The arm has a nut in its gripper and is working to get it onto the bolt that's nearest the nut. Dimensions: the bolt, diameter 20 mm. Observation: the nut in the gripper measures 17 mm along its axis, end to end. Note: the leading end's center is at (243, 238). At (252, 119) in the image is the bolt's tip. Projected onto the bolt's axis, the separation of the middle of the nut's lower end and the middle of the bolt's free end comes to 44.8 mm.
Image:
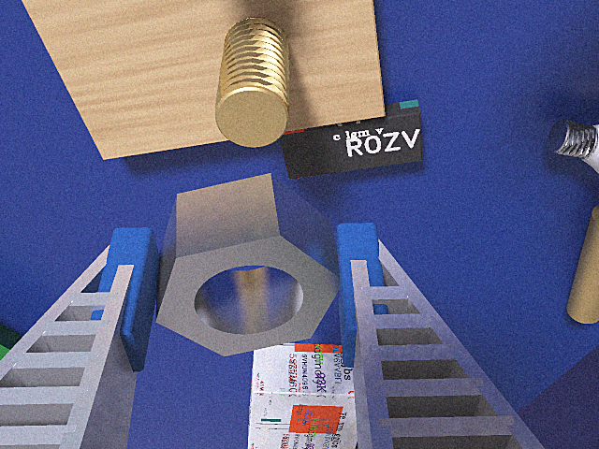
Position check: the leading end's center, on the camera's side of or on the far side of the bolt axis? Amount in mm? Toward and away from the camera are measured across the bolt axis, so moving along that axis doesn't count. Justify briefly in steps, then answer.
Leading end at (243, 238), bolt at (252, 119)
Gap along the axis ≈ 44.8 mm
Pushed straight on, it lands at (251, 112)
Its miss has a component of 7.5 px towards the camera
Scale that way ≈ 3.17 px/mm
Offset = 7.5 / 3.17 = 2.4 mm
So: 2.4 mm to the camera's side

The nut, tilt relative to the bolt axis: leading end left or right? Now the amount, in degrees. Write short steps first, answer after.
Leading end at (243, 238)
10 mm back along its center line: (246, 274)
If it were straight, that would be at (241, 274)
The difference has a component of 5.6 px right
At about 5.06 px/mm, that's 5.6 / 5.06 = 1.1 mm
Its tail end leans asin(1.1 / 10) = 6° that way, so its leading end points left
So: 6° left

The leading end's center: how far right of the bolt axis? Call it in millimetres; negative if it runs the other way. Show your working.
Leading end at (243, 238), bolt at (252, 119)
Gap along the axis ≈ 44.8 mm
Pushed straight on, it lands at (251, 112)
Its miss has a component of 0.9 px left
Scale that way ≈ 3.87 px/mm
Offset = 0.9 / 3.87 = 0.2 mm
So: -0.2
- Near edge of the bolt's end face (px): (253, 90)
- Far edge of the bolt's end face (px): (250, 147)
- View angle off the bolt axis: 36°
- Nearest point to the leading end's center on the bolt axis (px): (244, 245)
